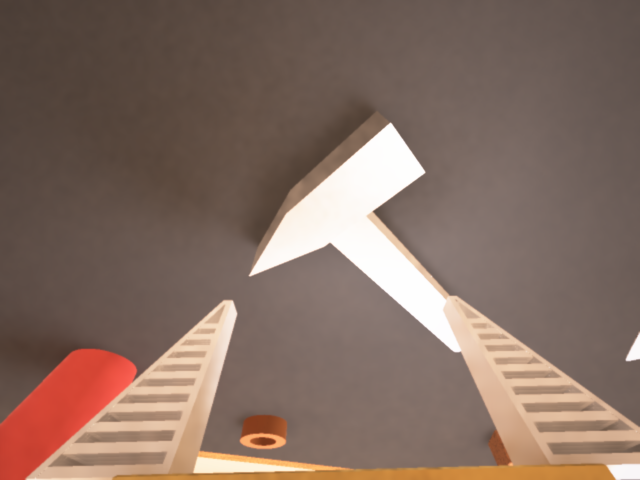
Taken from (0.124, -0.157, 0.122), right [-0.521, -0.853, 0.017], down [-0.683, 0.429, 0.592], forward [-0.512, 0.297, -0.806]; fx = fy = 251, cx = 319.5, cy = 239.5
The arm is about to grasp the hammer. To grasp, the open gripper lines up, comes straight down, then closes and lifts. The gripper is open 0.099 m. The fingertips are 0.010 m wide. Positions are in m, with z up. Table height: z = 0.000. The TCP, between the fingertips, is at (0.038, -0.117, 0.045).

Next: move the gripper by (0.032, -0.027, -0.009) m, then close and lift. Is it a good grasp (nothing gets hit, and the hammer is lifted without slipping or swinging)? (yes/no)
no

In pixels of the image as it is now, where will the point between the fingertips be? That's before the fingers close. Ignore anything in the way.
(358, 218)

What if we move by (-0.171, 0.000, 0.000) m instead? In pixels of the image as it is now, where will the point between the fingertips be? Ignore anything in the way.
(441, 420)

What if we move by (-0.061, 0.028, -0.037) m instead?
(341, 323)

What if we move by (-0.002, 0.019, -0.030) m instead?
(310, 277)

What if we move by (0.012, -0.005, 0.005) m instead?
(338, 294)

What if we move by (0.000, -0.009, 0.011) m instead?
(360, 319)

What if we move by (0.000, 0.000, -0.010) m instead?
(339, 289)
